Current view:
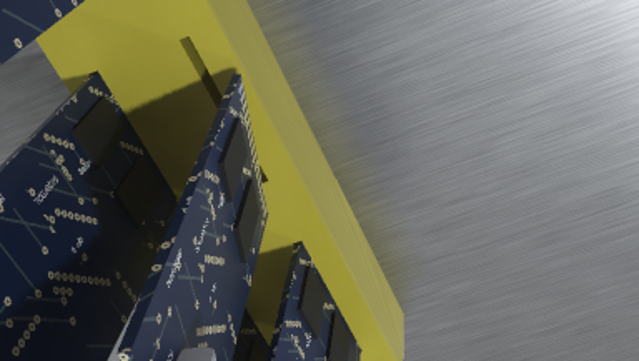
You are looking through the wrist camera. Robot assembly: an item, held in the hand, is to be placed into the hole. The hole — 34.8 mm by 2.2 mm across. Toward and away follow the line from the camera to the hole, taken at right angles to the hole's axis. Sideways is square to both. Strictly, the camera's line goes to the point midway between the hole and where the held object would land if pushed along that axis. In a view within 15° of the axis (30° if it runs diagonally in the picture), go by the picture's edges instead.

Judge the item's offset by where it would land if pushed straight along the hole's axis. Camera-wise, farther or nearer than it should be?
Farther
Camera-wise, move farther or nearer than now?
Nearer
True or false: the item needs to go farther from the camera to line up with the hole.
False
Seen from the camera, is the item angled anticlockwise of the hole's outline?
No
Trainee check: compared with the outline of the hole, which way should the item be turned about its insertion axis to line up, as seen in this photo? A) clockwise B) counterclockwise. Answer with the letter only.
B
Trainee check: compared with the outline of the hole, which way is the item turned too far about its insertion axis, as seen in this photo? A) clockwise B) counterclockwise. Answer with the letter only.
A
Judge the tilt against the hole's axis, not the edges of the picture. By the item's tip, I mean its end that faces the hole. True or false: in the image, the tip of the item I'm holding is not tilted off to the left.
False
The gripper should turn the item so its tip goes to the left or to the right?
So the tip goes to the right.
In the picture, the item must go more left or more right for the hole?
More left
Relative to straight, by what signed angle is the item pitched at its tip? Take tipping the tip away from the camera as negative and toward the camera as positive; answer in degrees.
+5°
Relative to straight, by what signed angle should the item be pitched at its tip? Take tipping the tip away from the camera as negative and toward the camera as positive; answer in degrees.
-5°
